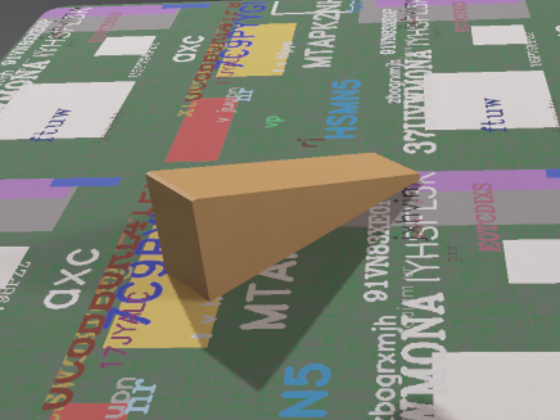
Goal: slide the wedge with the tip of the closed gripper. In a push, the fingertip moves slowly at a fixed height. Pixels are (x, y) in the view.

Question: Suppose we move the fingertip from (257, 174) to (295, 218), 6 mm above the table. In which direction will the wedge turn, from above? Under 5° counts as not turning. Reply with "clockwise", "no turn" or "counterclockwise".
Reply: clockwise
